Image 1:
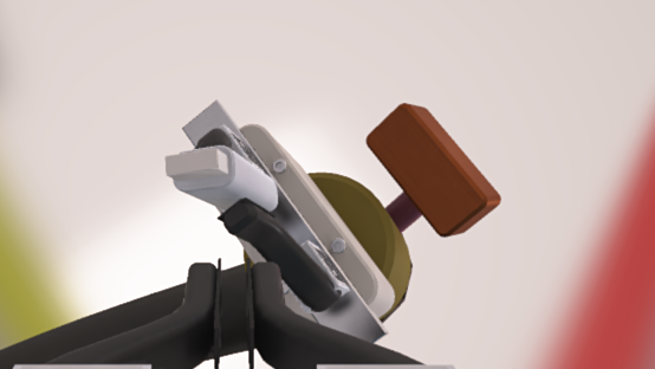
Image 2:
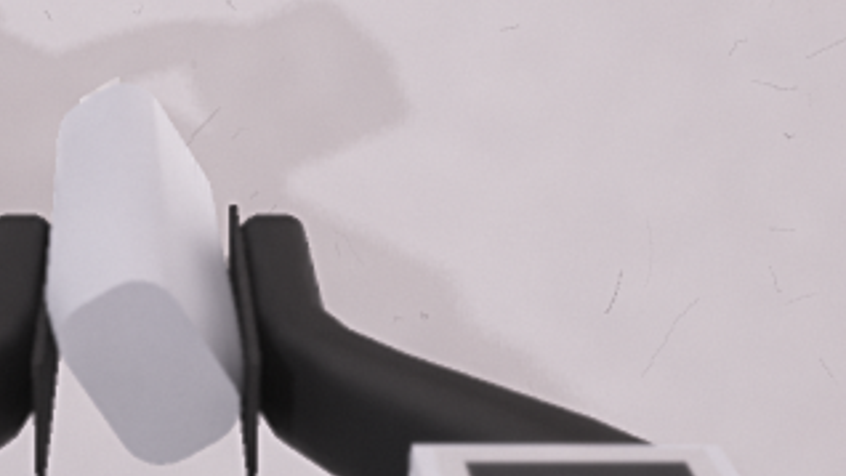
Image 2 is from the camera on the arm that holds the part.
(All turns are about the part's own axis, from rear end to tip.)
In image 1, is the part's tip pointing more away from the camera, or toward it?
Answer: toward
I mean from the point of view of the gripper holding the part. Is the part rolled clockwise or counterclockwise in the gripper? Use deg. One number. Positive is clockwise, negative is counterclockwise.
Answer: -32
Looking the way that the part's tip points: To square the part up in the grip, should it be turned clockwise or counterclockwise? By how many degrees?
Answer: clockwise, 32°
